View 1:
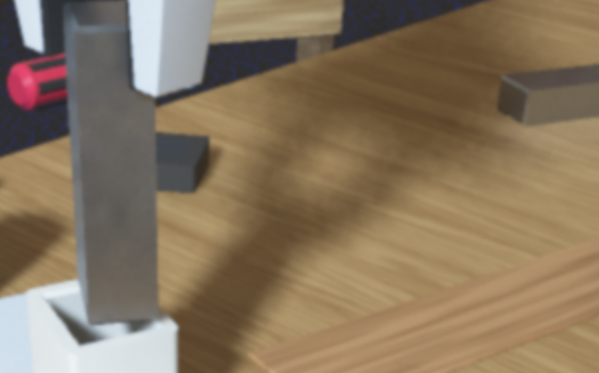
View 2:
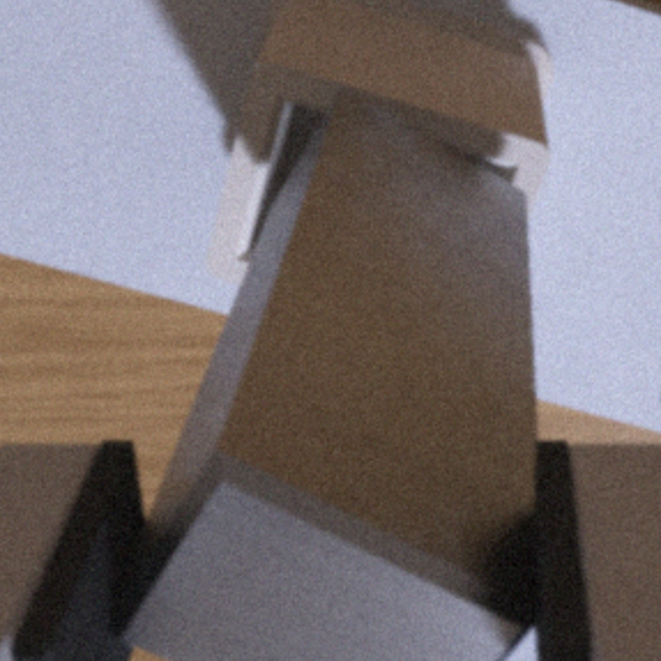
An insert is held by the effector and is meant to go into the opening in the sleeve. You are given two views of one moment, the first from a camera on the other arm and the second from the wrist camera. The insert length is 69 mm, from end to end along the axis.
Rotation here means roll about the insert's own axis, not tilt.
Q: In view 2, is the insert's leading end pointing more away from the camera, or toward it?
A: away
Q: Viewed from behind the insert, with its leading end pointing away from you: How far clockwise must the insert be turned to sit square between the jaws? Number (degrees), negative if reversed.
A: -31
